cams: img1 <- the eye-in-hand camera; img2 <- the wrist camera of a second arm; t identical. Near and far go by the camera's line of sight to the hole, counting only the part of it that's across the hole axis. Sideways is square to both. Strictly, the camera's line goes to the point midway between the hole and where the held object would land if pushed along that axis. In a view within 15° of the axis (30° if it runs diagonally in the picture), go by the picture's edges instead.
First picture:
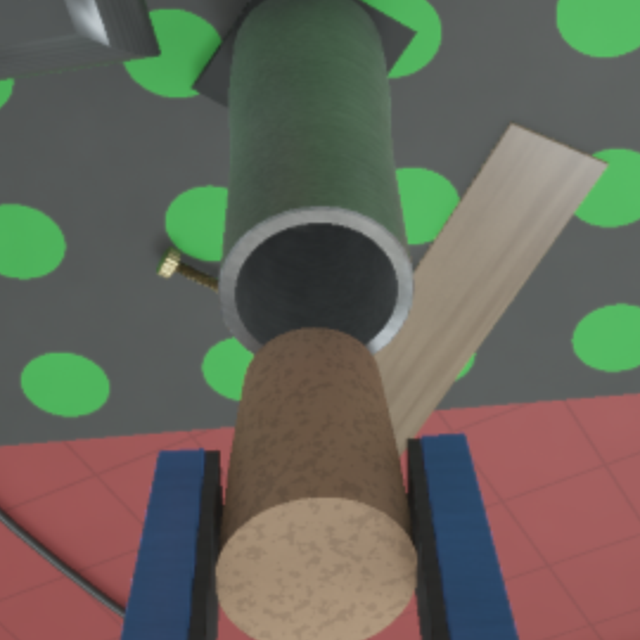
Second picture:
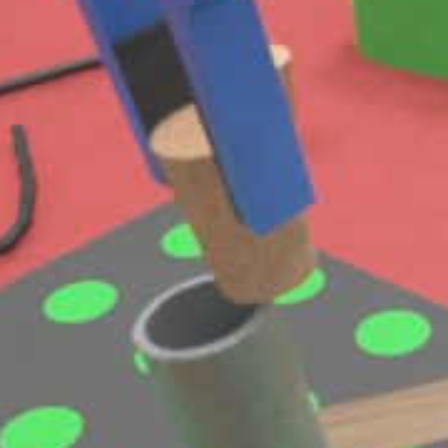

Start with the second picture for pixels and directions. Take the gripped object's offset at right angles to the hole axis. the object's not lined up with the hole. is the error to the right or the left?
to the right
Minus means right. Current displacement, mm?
-15.9 mm
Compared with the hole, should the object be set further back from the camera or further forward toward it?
Further forward
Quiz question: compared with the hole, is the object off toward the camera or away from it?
Away from it
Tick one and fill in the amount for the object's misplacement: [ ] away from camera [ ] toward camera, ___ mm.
Away from camera, 5.5 mm
